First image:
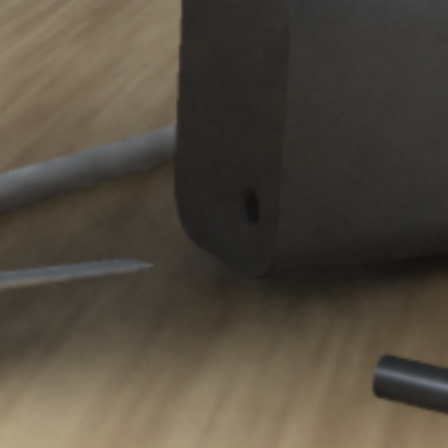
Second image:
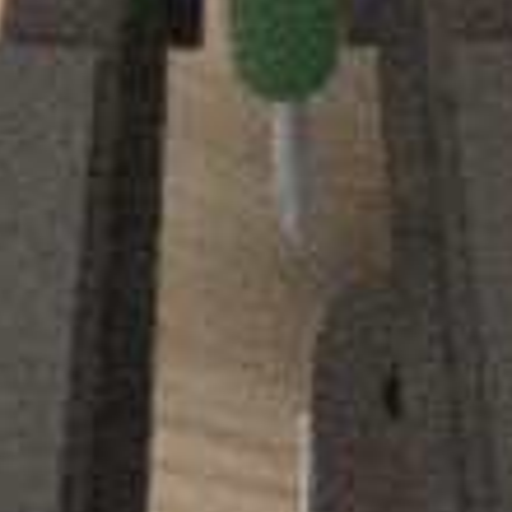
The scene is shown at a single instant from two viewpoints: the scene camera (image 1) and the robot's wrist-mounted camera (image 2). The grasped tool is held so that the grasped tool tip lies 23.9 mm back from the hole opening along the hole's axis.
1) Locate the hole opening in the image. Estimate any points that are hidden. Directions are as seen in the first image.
(250, 207)
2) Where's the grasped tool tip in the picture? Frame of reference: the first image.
(153, 265)
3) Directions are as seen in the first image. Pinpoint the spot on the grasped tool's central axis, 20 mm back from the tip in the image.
(40, 277)
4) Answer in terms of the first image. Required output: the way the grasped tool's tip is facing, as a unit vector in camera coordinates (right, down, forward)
[0.87, -0.11, 0.47]
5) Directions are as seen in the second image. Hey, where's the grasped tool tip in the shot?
(295, 239)
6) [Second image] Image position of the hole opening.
(412, 391)
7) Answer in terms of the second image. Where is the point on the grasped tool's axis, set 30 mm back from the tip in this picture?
(285, 56)
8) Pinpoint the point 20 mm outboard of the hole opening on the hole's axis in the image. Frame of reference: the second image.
(424, 299)
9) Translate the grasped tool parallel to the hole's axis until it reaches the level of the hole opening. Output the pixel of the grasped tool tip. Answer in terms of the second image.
(295, 354)
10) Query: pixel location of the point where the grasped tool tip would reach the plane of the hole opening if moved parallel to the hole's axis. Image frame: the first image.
(281, 248)
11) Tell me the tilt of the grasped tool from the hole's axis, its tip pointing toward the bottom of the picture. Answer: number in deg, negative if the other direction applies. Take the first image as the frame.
0.7
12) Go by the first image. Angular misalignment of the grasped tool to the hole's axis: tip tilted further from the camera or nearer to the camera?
Further
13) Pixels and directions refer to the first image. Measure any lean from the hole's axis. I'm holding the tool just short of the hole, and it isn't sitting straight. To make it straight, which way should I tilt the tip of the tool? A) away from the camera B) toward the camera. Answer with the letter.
B
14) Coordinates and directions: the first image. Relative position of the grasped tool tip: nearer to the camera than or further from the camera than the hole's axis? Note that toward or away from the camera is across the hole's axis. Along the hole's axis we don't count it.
Nearer
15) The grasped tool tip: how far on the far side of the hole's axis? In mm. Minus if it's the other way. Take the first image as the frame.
-9.1
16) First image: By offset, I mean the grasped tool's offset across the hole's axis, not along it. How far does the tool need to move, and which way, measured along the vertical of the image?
7.6 mm toward the top
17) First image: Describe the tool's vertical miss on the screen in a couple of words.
Too far down
